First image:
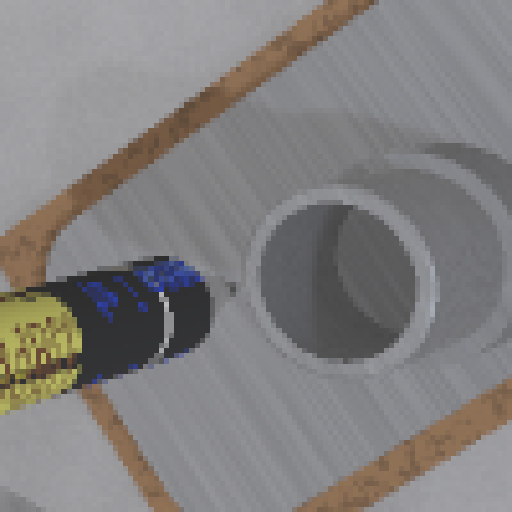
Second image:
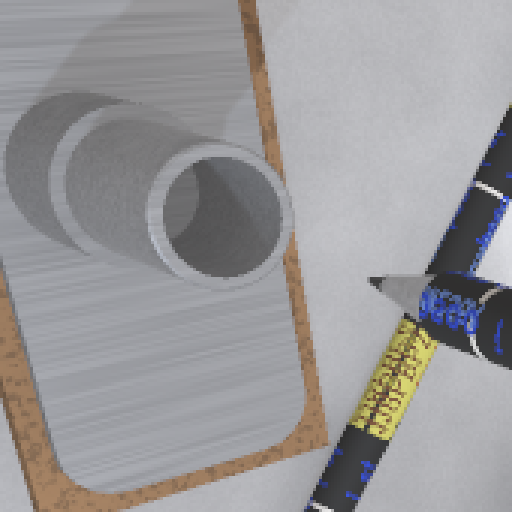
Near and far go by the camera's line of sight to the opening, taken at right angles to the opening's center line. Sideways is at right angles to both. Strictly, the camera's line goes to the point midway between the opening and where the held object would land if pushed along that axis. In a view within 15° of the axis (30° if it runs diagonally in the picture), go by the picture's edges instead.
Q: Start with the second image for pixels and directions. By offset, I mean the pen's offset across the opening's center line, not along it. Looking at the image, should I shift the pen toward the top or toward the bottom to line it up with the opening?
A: Shift it toward the top of the image.
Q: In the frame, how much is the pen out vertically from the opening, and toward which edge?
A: 1.4 mm, toward the bottom edge
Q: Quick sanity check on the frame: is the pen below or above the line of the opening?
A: Below
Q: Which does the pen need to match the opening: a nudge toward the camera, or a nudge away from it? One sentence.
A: It needs a nudge toward the camera.
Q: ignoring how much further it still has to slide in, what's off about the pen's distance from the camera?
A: it's too far
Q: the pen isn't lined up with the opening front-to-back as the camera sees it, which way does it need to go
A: forward, toward the camera
